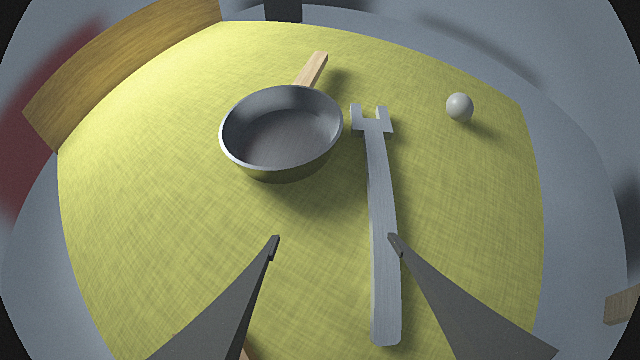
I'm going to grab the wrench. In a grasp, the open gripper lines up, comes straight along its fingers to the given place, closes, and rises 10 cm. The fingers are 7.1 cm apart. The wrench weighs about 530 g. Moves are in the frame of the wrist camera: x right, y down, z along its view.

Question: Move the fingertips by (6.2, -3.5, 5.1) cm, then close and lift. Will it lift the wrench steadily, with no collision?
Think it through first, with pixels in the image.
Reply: Open fingertips: (360, 182) and (430, 182)
Their height above the table: 0.9 cm
Way in: clear.
The fingers overlap it by 0.6 cm from their tips.
Width at the pads: 1.9 cm
Once gripped, the pads press on it head-on.
Weight: about 530 g
Center of mass: (379, 185)
The pads can hold that.
Answer: Yes
